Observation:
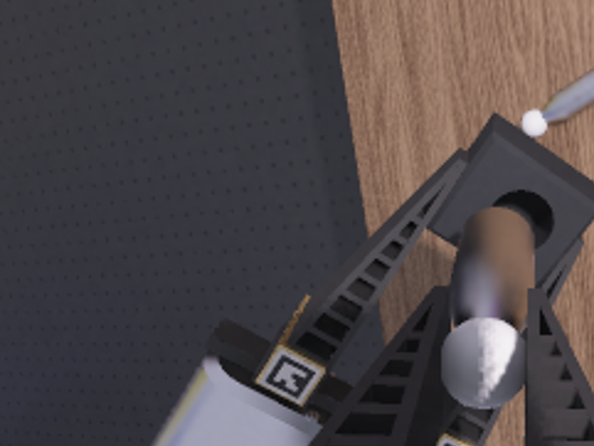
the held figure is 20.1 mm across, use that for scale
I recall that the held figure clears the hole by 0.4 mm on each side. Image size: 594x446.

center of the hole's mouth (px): (520, 221)
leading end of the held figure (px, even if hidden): (496, 240)
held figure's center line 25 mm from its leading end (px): (492, 286)
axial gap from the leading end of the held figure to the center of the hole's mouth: 29.6 mm
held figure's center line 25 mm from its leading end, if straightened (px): (494, 283)
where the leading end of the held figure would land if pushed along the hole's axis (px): (498, 202)

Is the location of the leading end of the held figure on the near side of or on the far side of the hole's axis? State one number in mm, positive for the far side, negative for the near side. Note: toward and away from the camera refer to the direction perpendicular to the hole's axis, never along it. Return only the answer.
-6.5

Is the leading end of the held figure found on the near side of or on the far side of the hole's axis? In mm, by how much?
near side, 6.5 mm

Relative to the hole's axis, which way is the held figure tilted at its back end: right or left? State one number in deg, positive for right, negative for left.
-1

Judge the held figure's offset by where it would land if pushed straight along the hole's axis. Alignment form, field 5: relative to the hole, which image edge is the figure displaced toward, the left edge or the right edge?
Left edge

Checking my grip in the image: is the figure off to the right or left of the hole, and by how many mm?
Left, 6.9 mm

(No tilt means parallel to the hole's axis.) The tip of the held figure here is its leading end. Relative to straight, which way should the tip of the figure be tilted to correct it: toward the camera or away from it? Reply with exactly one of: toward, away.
away

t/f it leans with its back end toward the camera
false
